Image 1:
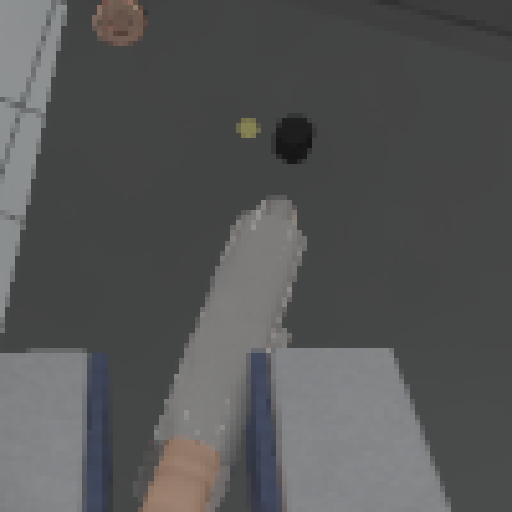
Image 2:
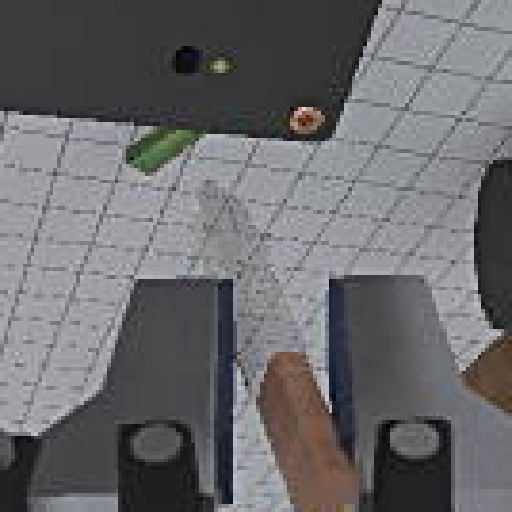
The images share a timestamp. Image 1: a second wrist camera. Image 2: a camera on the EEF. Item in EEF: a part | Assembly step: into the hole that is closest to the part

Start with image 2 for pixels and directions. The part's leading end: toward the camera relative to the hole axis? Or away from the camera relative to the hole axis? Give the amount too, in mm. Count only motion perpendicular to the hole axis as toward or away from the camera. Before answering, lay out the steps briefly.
Image 2: tip at x=207, y=192, hole at x=186, y=60
Image 1: tip at x=276, y=214, hole at x=293, y=139
Let g be the gap along the axis, d the offset away from image 2's camera, and s the offset to the right in image 2
s ≈ 0.7 mm
In image 2 it looks 16.7 mm out along the axis: 0.63 g + 0.78 d = 16.7
In image 1 it looks 6.6 mm out along the axis: 0.31 g - 0.95 d + 0.09 s = 6.6
Solving: g = 24.9 mm, d = 1.3 mm
Answer: 1.3 mm away

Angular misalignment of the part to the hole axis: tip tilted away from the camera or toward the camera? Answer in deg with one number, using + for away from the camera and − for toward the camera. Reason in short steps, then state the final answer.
If it were straight, the part would be seen about 45° from end-on
It's seen about 35° from end-on
Its back end leans 45 - 35 = 10° toward the camera, so its tip points away from the camera
Answer: +10

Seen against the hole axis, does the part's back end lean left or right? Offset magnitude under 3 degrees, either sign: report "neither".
Right
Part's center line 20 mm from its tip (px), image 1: x=231, y=344
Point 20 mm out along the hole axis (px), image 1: x=287, y=207
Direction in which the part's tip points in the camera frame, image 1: [0.21, -0.62, 0.75]
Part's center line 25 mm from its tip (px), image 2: x=253, y=310
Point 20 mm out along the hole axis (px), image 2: x=197, y=158
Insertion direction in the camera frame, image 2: [-0.13, -0.79, 0.60]
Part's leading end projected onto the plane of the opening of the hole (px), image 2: x=192, y=67
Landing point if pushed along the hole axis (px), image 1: x=286, y=126

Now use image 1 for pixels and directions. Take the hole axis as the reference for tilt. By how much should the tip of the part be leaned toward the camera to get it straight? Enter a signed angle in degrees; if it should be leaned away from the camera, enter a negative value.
-12°

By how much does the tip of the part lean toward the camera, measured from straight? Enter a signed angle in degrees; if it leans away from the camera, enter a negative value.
12°

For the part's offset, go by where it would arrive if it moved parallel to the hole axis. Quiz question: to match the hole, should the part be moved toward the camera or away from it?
Away from it

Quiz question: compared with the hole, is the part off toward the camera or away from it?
Toward it
